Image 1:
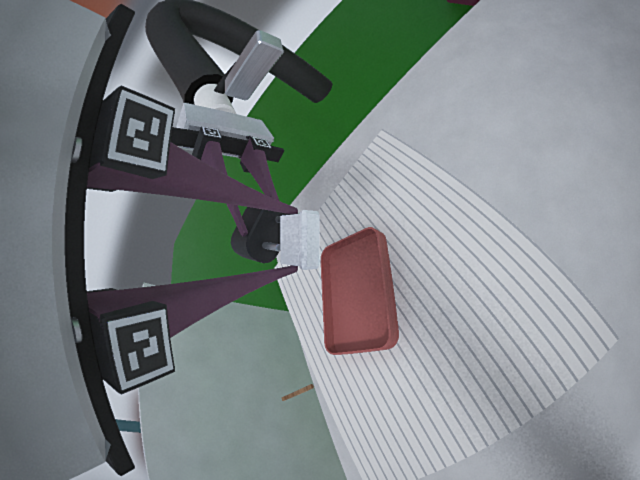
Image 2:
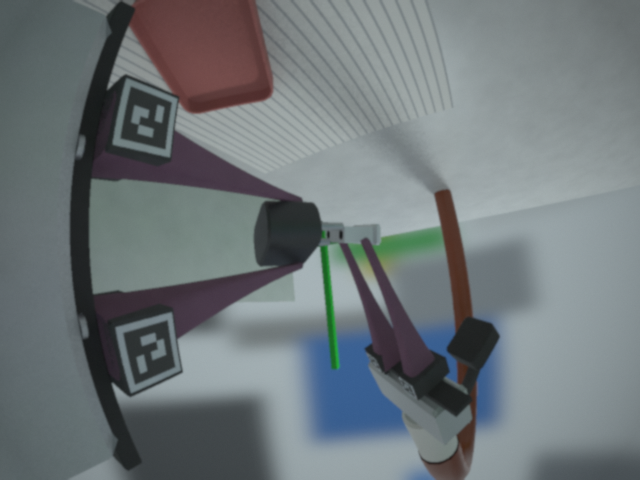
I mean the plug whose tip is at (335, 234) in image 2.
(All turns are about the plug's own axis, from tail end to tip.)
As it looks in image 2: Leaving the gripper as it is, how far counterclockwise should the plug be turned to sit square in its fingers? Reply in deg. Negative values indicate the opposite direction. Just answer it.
-28

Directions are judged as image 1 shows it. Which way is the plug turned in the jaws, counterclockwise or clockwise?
clockwise

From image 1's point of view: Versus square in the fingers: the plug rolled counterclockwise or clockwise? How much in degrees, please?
28° clockwise

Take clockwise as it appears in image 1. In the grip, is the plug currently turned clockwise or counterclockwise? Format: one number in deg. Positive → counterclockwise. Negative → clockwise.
-28
